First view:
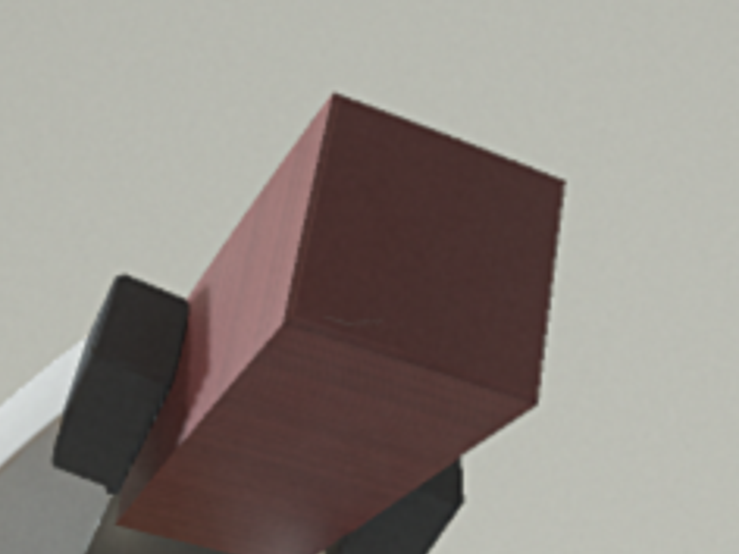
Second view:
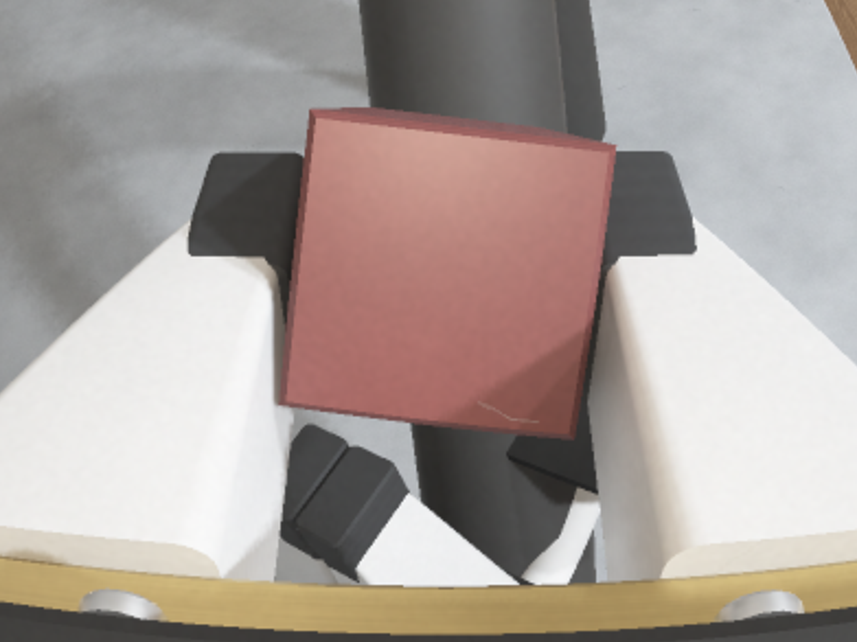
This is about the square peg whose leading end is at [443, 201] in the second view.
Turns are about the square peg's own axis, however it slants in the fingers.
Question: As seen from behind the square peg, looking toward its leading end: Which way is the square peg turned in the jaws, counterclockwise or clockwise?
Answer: clockwise
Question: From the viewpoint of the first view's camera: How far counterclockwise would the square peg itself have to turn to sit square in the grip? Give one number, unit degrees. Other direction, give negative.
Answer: -7
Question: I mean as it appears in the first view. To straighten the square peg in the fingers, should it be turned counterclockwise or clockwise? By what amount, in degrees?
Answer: clockwise, 7°
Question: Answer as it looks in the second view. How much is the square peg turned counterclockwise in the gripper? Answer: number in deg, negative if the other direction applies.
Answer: -7
